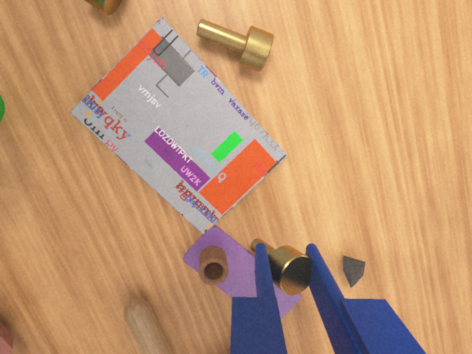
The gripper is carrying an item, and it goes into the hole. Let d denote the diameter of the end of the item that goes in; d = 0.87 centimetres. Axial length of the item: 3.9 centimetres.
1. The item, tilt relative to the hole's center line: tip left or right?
left
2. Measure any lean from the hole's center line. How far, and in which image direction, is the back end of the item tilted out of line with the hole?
21° to the right
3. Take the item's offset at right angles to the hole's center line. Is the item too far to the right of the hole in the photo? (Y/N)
Y
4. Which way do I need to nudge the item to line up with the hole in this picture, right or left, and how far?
Left, 27.8 mm
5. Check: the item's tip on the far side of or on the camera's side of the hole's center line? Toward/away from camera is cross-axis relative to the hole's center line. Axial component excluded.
camera's side
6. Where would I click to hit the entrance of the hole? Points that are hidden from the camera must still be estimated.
(213, 272)
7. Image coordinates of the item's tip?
(256, 244)
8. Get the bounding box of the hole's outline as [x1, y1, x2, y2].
[204, 263, 223, 280]
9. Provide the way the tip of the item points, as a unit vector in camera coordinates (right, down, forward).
[-0.45, -0.19, 0.87]
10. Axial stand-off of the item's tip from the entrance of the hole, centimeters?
0.25 cm
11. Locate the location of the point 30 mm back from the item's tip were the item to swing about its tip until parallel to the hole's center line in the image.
(266, 271)
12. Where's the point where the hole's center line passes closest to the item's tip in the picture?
(213, 274)
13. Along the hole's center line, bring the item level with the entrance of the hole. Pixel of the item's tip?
(255, 242)
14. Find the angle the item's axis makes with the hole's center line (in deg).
21 degrees
